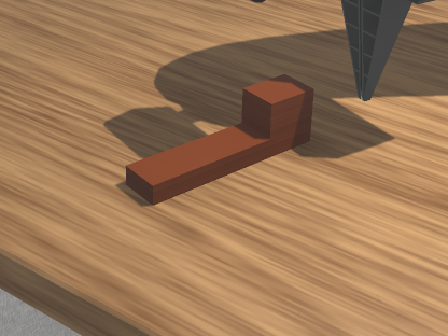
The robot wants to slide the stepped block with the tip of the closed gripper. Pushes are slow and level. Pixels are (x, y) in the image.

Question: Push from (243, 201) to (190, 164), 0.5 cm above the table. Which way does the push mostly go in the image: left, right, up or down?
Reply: left

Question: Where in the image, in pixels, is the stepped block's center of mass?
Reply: (242, 135)

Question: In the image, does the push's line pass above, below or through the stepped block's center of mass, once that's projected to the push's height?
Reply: Below it

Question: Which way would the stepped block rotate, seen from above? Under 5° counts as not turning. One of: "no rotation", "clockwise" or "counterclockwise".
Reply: clockwise
